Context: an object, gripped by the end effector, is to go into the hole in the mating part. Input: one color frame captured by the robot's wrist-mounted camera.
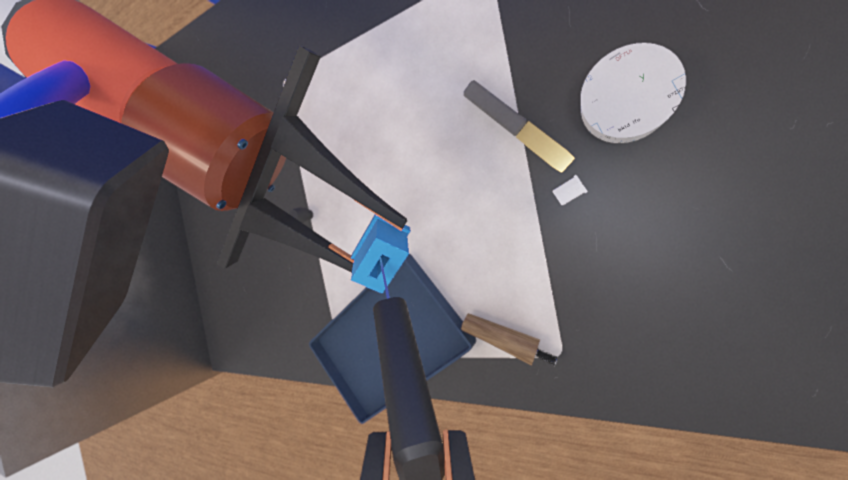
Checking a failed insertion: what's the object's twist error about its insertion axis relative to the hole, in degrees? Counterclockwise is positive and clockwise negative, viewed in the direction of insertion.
37°
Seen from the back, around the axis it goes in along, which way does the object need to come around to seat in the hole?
Clockwise
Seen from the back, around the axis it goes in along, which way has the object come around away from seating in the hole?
Counterclockwise
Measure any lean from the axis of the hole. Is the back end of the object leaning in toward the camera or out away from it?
away
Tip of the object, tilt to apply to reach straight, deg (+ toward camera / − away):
-3°
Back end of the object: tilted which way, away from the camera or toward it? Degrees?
Away from the camera, 3°
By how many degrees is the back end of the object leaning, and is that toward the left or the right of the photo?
8°, toward the right.
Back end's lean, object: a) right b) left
a
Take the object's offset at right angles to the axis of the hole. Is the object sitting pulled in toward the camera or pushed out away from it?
Pulled in toward the camera, 3 mm.
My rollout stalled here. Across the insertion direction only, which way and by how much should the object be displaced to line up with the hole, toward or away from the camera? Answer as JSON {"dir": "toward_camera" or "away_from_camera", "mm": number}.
{"dir": "away_from_camera", "mm": 3}
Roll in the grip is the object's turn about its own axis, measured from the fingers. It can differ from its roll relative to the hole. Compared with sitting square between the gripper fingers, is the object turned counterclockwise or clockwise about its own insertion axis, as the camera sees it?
Counterclockwise
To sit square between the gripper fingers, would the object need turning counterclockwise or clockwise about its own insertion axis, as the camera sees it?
Clockwise
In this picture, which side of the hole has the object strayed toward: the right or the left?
It has strayed toward the right.
